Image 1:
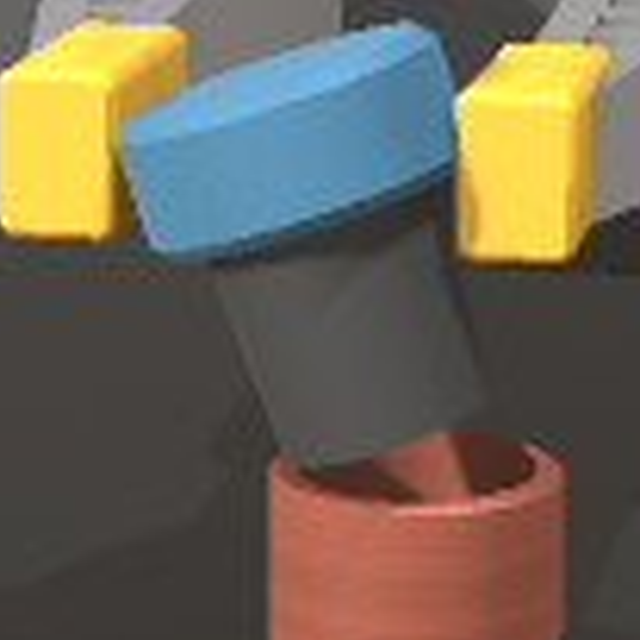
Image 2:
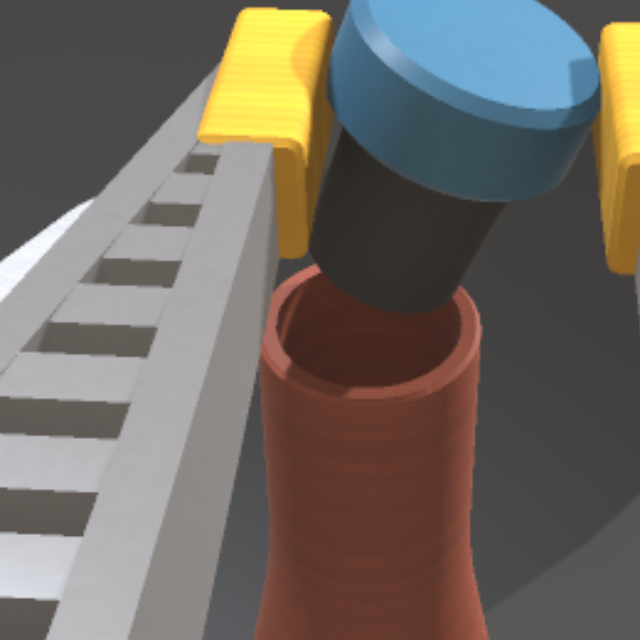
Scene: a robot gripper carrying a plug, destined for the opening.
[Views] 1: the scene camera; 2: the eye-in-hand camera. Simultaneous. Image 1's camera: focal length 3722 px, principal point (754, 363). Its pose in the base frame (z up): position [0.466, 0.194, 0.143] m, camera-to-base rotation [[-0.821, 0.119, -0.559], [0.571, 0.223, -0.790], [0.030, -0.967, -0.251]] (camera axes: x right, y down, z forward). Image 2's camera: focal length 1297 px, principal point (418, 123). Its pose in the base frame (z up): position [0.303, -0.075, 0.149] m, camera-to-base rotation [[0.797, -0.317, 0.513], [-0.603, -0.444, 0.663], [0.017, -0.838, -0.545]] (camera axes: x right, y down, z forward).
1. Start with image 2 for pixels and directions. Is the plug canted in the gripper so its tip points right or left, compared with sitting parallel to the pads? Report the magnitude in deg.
19° left
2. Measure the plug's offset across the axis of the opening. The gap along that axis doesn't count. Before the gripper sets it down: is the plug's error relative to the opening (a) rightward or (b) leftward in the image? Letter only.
a
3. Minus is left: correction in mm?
-1.3 mm
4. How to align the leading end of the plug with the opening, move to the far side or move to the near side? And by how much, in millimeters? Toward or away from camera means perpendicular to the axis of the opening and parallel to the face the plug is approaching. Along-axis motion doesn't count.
4.2 mm to the near side
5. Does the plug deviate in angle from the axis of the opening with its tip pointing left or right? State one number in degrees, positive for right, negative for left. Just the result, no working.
-19
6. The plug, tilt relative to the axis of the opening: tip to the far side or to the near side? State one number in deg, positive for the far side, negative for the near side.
1
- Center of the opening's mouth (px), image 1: (417, 466)
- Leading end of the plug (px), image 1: (390, 426)
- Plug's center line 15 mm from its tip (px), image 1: (314, 201)
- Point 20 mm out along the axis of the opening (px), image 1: (419, 159)
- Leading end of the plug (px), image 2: (384, 255)
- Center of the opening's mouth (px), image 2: (369, 321)
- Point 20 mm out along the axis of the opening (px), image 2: (368, 123)
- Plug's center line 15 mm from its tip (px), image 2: (446, 118)
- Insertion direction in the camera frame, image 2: [-0.02, 0.84, 0.55]
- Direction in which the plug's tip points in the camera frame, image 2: [-0.34, 0.78, 0.53]
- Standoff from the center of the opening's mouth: 3.8 mm
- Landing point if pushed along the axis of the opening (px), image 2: (384, 289)
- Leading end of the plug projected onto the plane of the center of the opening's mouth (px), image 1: (390, 484)
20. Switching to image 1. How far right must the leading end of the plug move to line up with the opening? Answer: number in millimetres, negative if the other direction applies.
1.7
